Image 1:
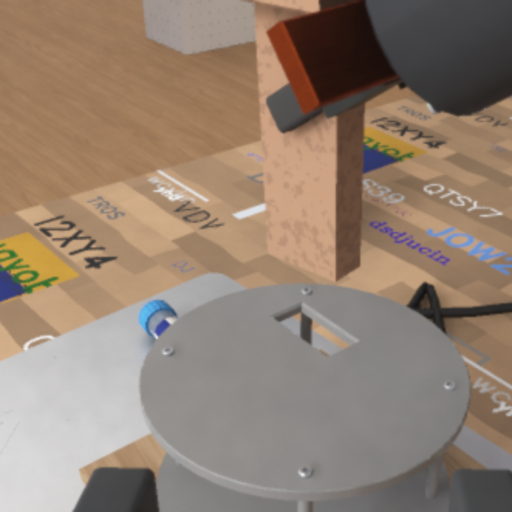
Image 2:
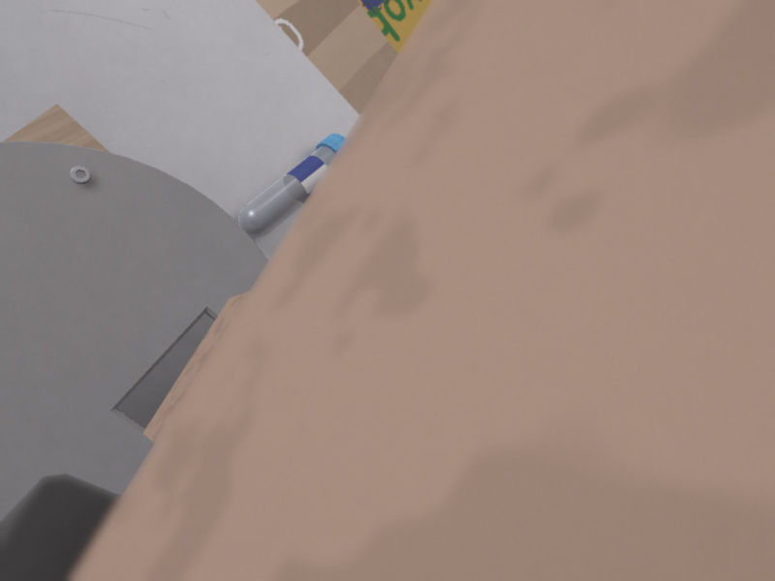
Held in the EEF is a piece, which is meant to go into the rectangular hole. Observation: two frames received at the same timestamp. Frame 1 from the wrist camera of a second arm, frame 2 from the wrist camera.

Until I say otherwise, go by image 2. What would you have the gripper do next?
Tilt the piece's tail end 2° down in the image, pivoting on its tip. Turn it 9° clockwise, as seen from its tail end. Move the piece 0.9 mm left and 1.1 mm down in the image. Then push it straight in.
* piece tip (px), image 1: [313, 259]
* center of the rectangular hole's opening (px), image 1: [314, 328]
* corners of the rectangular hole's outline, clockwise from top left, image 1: [273, 316], [301, 303], [356, 340], [327, 354]
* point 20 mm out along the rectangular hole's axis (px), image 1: [315, 284]
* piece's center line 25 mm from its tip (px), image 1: [312, 196]
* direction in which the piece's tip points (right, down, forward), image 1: [-0.01, 0.79, 0.61]
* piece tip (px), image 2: [217, 377]
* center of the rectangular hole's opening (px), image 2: [186, 374]
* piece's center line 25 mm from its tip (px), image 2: [254, 382]
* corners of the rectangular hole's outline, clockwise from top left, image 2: [207, 311], [246, 344], [163, 442], [116, 409]
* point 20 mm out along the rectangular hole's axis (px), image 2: [203, 380]
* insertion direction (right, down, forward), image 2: [-0.54, 0.08, 0.84]
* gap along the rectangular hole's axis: 29.9 mm
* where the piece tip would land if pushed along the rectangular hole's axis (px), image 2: [189, 370]
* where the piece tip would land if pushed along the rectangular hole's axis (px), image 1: [311, 326]

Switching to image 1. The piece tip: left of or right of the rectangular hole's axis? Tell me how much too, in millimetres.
left, 1.0 mm

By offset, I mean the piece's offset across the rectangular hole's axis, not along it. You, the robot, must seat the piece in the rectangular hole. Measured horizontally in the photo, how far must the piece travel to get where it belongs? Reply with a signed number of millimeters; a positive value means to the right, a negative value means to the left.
+1.0 mm

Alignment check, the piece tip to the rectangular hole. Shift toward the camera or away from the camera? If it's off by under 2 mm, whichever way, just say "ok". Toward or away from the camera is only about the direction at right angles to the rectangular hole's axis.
ok
